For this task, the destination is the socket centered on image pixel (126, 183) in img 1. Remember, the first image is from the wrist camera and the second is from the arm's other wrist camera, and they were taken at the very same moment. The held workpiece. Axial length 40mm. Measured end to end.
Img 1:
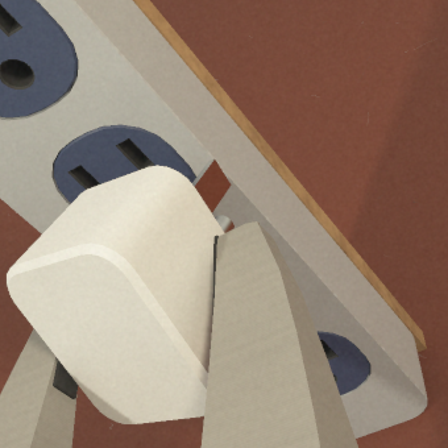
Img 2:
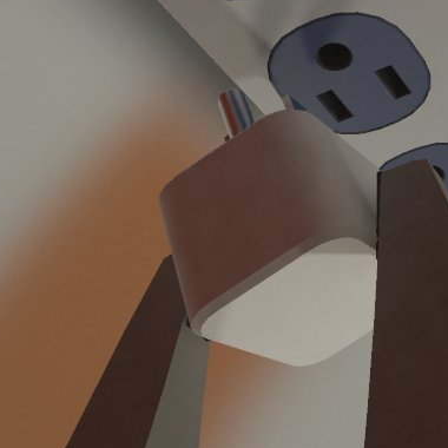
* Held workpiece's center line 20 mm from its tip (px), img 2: (283, 200)
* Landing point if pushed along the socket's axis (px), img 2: (253, 81)
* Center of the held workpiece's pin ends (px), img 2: (249, 109)
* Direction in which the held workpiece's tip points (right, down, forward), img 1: [0.35, -0.48, 0.80]
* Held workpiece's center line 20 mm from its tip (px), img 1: (164, 264)
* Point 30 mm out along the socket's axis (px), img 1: (105, 296)
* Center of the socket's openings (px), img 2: (350, 77)
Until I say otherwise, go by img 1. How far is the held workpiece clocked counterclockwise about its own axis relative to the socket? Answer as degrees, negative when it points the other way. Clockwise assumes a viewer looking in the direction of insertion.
-0.1
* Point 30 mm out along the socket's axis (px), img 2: (348, 207)
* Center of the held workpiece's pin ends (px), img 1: (209, 200)
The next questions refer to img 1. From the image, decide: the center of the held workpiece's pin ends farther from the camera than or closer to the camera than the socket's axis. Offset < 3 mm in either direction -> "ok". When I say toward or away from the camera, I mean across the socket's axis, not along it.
Closer
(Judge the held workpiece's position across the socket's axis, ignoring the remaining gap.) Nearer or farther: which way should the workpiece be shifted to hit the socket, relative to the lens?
Farther
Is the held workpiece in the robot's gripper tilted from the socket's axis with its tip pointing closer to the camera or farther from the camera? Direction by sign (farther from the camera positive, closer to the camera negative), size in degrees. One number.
1.5
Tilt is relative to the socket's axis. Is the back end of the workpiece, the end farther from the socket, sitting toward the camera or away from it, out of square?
Toward the camera
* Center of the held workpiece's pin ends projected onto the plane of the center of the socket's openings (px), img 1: (211, 176)
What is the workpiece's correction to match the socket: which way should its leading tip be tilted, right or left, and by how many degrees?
Left, 21.9 degrees
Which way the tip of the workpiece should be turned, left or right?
It should be turned to the left.
